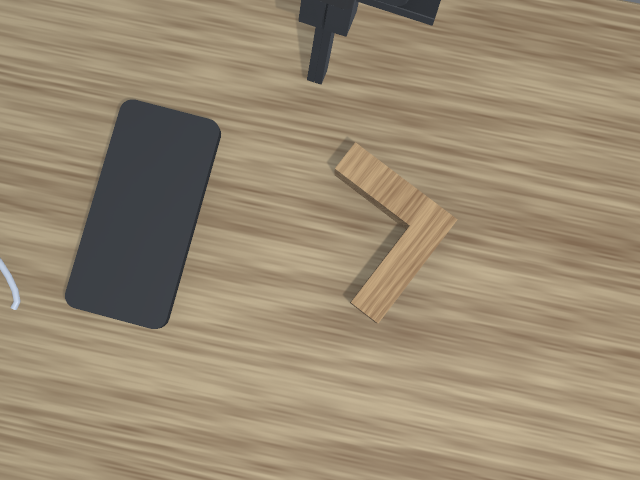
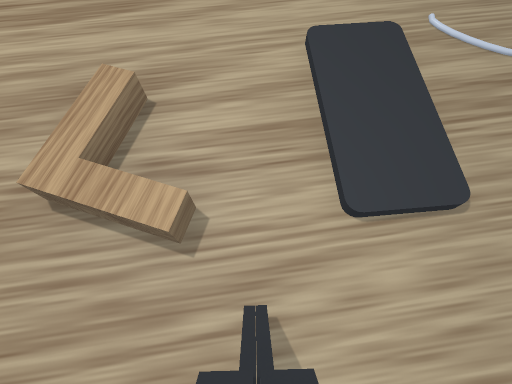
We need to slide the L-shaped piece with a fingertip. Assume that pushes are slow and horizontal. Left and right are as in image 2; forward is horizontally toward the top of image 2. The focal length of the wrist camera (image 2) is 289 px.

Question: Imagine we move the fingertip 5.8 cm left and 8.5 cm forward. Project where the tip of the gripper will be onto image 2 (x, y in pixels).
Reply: (159, 166)

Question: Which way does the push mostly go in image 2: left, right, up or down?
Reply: up

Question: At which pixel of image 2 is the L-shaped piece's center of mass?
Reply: (107, 160)

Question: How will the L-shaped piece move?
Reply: It slides, and turns counterclockwise by about 20° (seen from above).
